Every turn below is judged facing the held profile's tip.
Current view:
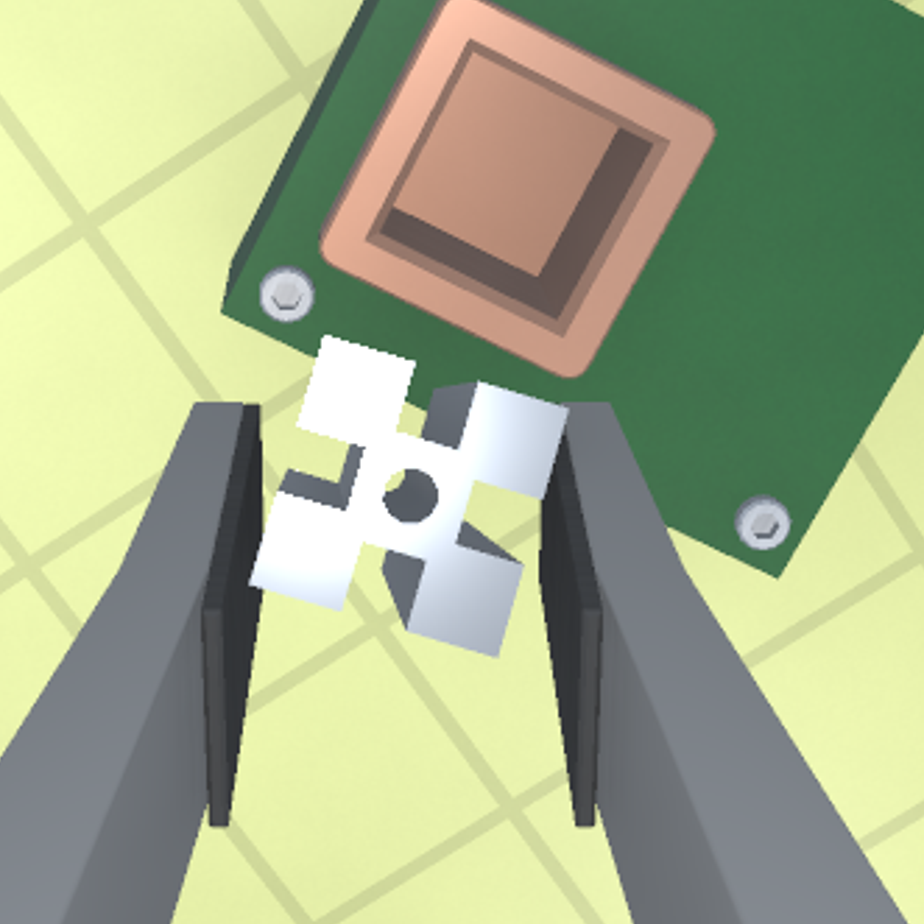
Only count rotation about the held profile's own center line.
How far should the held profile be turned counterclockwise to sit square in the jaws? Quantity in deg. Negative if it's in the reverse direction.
-17
